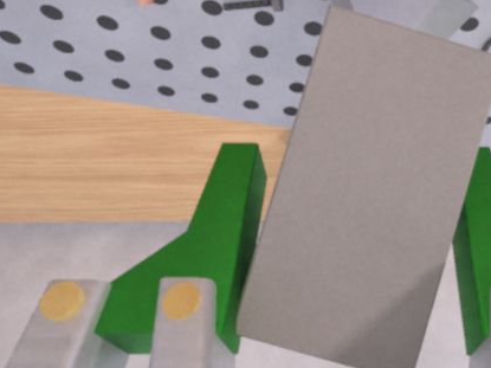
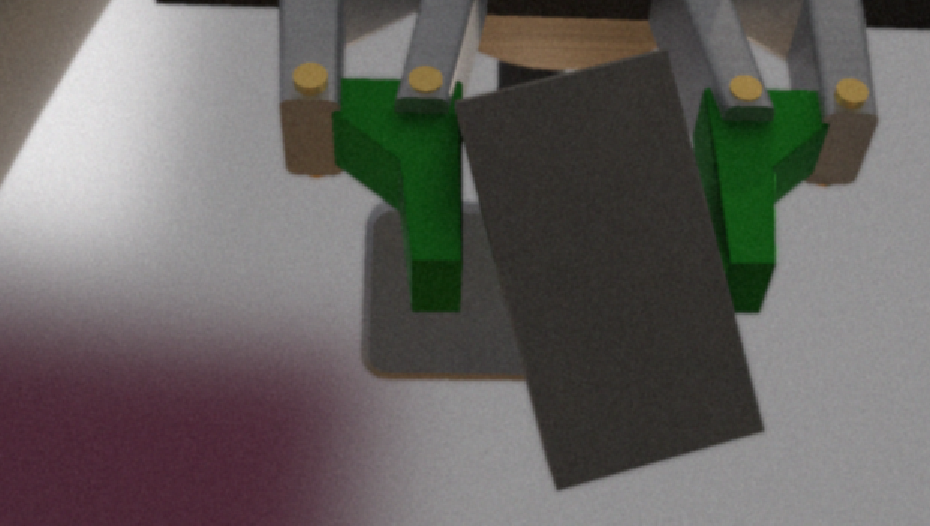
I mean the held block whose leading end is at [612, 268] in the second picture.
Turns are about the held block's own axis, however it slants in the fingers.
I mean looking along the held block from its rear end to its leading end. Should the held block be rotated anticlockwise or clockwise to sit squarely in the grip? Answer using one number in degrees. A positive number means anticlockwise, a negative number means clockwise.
+16
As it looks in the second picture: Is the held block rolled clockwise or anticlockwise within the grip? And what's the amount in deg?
Anticlockwise, 16°
